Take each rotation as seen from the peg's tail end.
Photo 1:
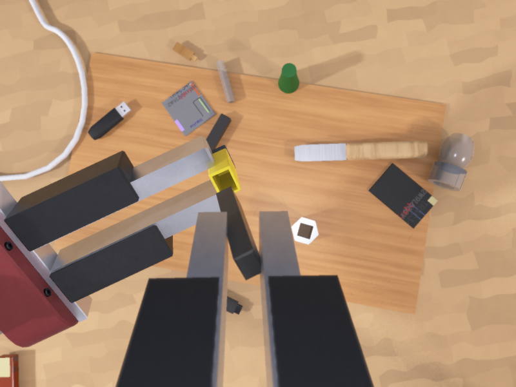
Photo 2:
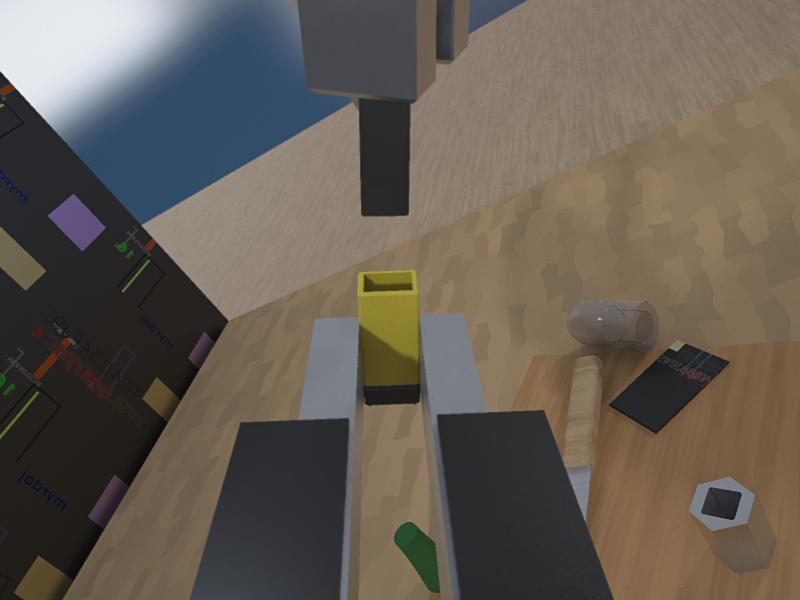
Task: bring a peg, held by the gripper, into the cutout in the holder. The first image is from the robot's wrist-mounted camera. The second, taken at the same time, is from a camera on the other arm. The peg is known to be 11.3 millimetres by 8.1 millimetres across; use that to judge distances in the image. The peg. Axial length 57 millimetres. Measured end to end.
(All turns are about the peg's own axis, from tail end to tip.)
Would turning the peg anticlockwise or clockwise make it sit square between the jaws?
clockwise
